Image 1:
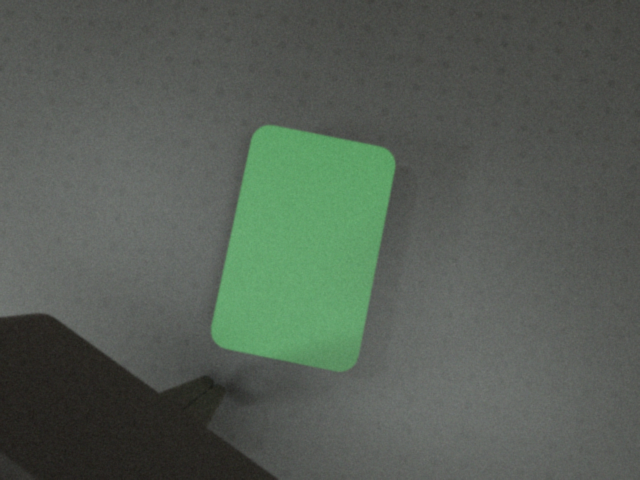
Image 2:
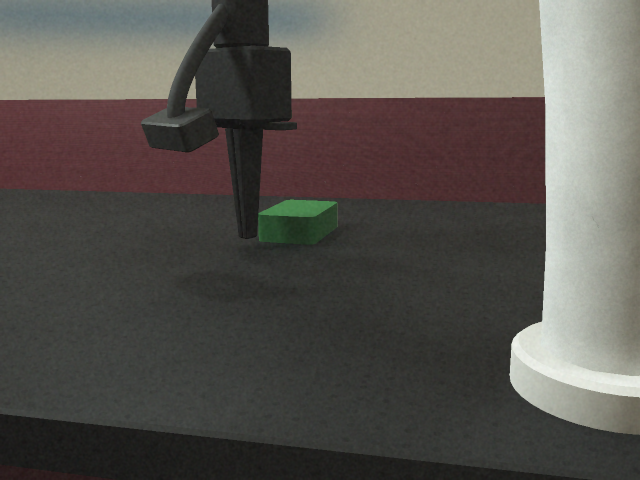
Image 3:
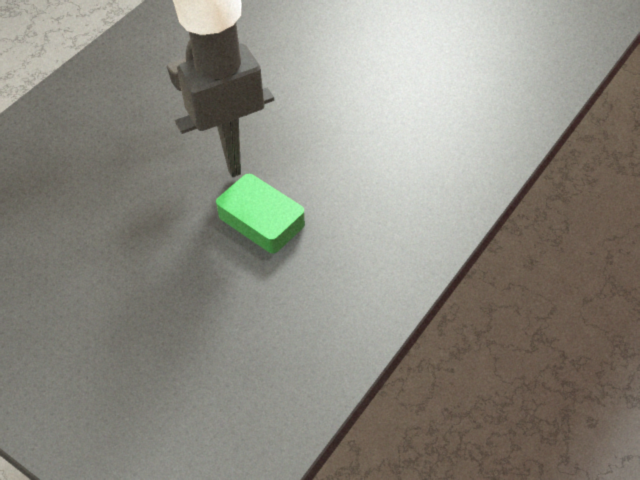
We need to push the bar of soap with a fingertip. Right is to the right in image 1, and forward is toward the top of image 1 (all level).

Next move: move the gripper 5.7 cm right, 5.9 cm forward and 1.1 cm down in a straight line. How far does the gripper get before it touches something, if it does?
About 1.6 cm
